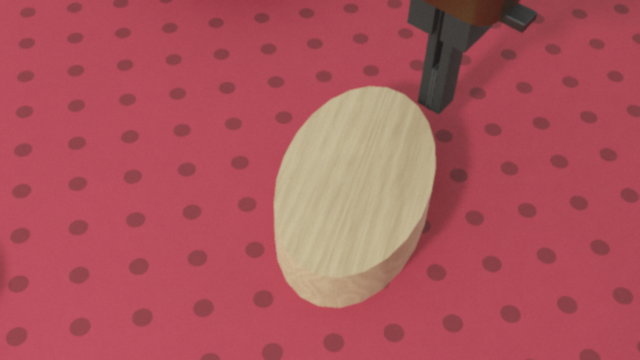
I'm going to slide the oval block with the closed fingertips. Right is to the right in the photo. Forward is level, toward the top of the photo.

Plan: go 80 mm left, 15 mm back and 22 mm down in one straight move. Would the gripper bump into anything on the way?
Yes.
